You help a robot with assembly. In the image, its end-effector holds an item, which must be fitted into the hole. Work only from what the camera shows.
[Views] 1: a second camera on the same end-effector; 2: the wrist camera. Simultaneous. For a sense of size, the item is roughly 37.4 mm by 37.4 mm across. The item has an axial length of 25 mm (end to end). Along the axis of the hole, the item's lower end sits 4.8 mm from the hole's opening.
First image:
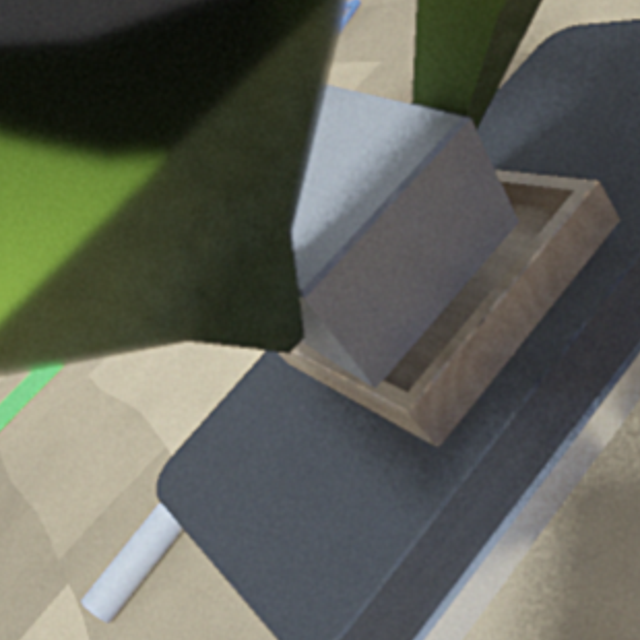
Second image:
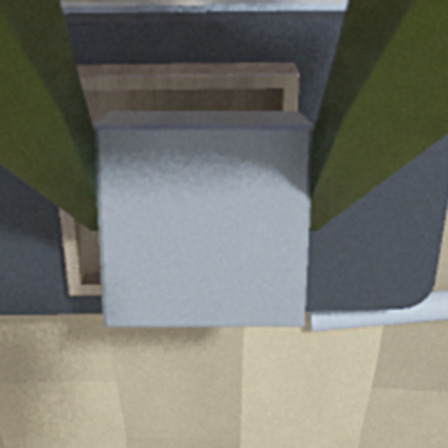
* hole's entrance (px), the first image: [412, 264]
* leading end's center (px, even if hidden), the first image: [378, 271]
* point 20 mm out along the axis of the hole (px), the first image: [352, 186]
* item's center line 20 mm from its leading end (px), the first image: [326, 194]
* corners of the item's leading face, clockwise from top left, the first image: [379, 180], [514, 227], [377, 385], [257, 310]
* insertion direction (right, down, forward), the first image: [0.55, 0.65, 0.52]
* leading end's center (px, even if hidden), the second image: [203, 200]
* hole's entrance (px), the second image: [175, 193]
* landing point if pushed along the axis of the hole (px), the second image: [203, 191]
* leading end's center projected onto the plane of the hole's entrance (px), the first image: [392, 289]
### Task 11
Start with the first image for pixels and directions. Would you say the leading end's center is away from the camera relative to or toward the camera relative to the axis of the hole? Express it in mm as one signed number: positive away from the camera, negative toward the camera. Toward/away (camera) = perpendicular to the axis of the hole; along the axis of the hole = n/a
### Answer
-2.4
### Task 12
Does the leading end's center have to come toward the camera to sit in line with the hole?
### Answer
no
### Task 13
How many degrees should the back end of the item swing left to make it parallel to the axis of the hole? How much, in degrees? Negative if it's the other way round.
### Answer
4
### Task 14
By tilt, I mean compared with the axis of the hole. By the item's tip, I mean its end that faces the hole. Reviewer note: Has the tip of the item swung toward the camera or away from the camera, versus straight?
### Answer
The tip has swung 10° away from the camera.
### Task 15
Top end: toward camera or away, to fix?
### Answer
away
